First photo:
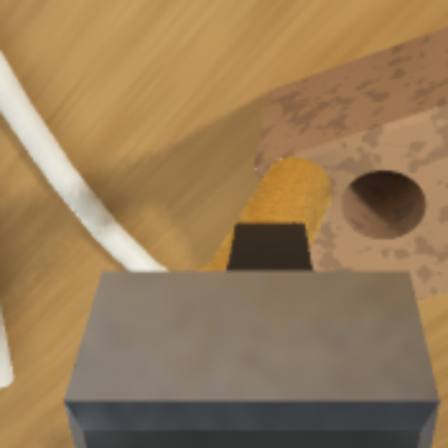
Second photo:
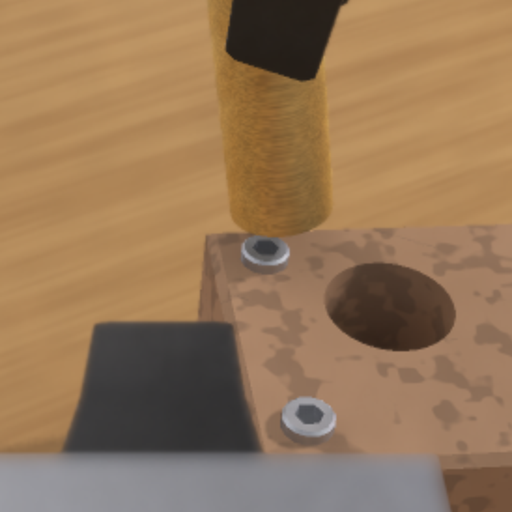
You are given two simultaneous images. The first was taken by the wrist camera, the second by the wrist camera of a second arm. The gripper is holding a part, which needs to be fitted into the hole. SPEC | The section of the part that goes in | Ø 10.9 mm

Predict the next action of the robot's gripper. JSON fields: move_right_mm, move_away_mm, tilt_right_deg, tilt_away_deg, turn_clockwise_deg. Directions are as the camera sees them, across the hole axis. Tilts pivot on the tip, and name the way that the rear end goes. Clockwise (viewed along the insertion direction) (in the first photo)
{"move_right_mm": 13.6, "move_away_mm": 5.7, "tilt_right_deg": 11, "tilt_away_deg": 1, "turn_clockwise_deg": 0}
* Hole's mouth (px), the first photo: (383, 206)
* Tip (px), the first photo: (298, 187)
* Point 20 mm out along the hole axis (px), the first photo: (384, 286)
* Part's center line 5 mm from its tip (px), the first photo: (289, 205)
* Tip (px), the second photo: (281, 207)
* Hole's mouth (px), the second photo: (389, 305)
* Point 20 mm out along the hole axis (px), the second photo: (423, 148)
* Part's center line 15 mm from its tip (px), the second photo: (270, 83)
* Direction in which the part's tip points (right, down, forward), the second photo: [0.12, 0.78, 0.62]
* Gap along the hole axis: 5 mm
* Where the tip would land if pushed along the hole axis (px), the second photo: (276, 242)
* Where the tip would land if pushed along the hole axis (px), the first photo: (300, 171)
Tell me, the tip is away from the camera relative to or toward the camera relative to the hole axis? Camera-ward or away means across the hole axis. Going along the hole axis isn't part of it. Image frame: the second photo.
Away
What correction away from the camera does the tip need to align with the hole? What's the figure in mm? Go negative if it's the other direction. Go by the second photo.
-7
